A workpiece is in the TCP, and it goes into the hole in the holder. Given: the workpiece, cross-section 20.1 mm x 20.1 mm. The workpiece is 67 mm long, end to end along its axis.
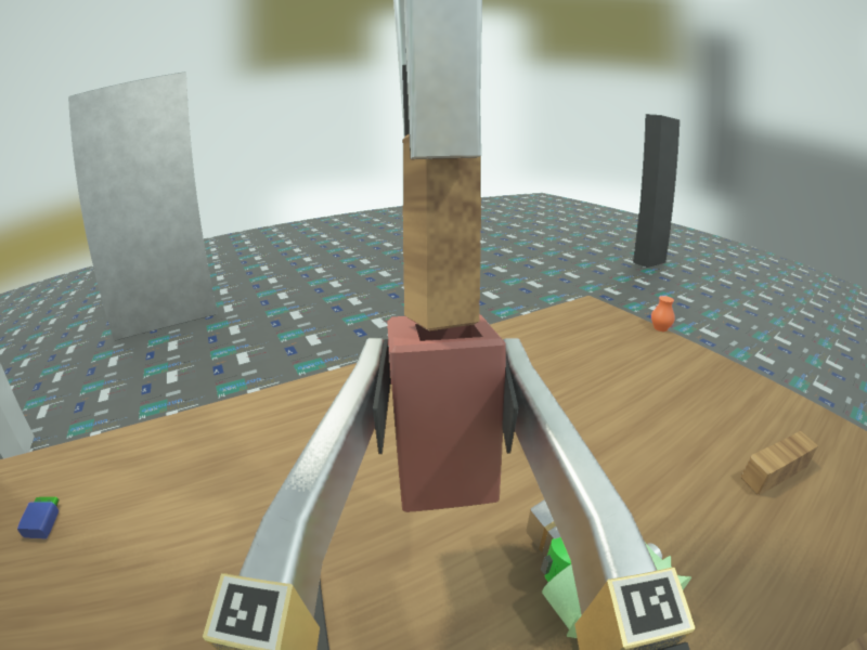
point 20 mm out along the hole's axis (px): [445, 275]
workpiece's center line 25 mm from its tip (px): [440, 252]

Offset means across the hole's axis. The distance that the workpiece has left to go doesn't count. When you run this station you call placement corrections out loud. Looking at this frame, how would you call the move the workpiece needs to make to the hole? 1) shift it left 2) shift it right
2
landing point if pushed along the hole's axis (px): [441, 328]

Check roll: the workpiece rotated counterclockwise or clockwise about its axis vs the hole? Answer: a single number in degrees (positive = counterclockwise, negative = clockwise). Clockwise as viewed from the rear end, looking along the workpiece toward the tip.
19

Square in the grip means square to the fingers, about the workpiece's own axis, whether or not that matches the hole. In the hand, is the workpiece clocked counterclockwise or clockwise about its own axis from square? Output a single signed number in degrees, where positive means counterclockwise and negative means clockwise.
19
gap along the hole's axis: 2.8 mm
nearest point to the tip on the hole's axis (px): [447, 322]
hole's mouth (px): [447, 330]

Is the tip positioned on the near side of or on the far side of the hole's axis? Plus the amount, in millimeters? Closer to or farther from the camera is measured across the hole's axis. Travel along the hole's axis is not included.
1.5 mm to the far side
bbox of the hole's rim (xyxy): [414, 320, 483, 341]

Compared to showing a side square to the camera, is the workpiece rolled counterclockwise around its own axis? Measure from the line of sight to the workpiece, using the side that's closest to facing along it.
yes
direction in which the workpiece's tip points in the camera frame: [0.00, 0.96, 0.27]
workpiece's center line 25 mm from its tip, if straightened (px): [438, 252]
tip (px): [440, 321]

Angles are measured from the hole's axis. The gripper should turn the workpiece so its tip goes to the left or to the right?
So the tip goes to the right.

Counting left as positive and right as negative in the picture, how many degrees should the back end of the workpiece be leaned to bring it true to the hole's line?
2°
